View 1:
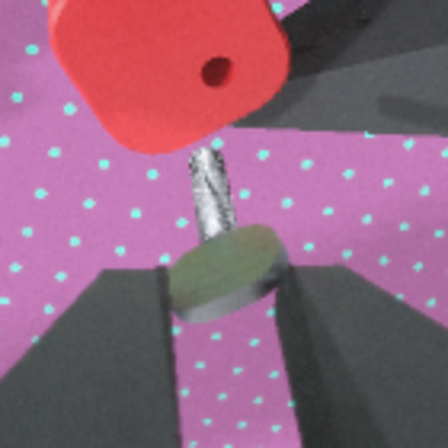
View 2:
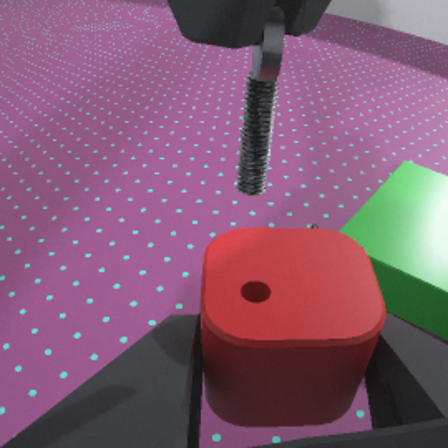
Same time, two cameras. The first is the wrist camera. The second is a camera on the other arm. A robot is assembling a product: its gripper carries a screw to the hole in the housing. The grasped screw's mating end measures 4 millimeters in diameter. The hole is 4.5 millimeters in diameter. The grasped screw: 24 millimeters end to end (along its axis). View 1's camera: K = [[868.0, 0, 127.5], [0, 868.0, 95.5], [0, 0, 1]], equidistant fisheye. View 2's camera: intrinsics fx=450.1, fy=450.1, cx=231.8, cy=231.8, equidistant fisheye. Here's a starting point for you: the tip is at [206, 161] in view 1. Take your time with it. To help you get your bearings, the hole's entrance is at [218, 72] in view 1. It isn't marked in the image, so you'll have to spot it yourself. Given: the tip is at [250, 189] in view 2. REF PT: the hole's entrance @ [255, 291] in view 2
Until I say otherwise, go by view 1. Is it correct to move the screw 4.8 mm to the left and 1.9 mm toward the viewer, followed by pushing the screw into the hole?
No. That move goes the wrong way. Tilt the screw's back end 4.1° to the right and 3.1° away from the viewer, pivoting on its tip. Move the screw 4.8 mm to the right and 1.9 mm toward the viewer. Then guide it straight in.
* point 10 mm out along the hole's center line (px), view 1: [235, 113]
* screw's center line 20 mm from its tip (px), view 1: [225, 277]
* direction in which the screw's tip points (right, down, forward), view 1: [-0.01, -0.47, 0.88]
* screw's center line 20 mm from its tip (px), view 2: [267, 39]
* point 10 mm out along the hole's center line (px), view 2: [259, 236]
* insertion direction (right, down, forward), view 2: [-0.01, 0.79, 0.61]
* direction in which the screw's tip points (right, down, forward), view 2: [-0.08, 0.83, 0.56]
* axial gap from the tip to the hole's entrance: 14.1 mm
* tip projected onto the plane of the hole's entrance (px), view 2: [246, 267]
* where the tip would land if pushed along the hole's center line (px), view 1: [186, 98]
